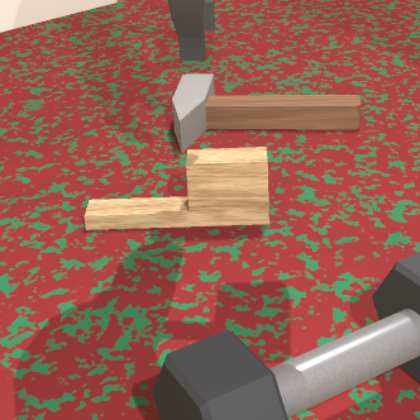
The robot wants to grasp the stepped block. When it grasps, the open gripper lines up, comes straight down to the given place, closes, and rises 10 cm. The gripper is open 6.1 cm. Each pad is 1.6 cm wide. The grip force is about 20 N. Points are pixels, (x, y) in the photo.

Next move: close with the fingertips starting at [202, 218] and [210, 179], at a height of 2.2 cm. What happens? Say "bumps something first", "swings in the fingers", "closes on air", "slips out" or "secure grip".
secure grip
